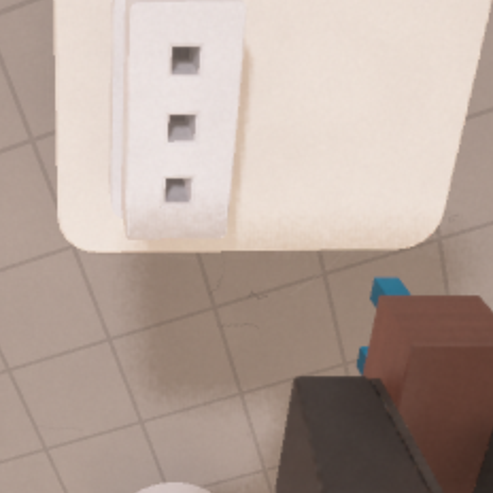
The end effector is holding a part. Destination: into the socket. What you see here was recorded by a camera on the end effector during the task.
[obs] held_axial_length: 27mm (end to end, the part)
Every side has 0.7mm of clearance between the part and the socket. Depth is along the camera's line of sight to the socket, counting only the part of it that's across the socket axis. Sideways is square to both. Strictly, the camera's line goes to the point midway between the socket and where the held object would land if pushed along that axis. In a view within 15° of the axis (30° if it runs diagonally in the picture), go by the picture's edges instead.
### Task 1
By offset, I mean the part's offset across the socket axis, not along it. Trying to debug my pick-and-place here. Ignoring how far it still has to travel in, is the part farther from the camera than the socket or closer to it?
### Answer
Farther

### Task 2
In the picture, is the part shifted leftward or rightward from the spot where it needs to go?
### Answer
It's shifted rightward.

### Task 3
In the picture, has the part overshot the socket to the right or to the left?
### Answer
It has overshot to the right.

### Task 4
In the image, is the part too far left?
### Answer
No
